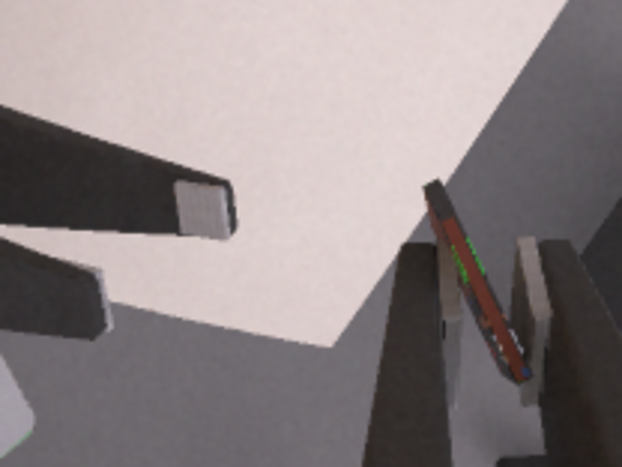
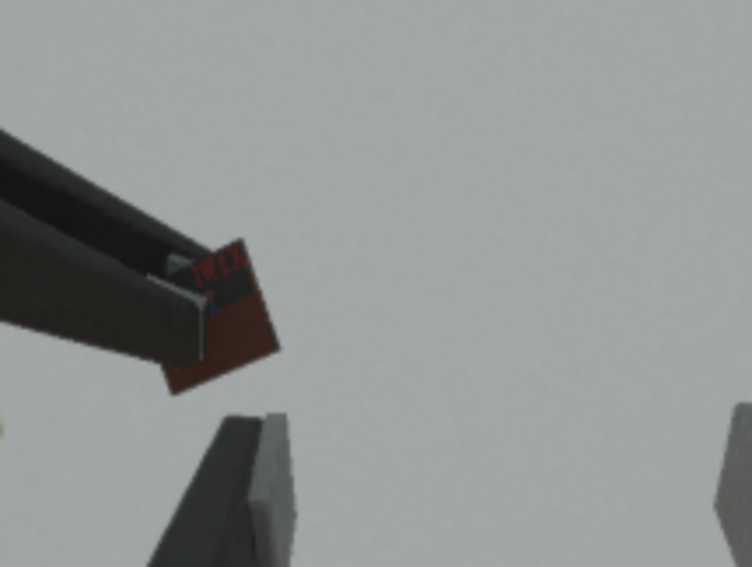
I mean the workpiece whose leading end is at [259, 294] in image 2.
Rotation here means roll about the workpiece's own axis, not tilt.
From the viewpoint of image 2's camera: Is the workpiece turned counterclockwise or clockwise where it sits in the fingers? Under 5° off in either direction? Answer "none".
Clockwise

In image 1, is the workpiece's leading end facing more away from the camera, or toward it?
Away
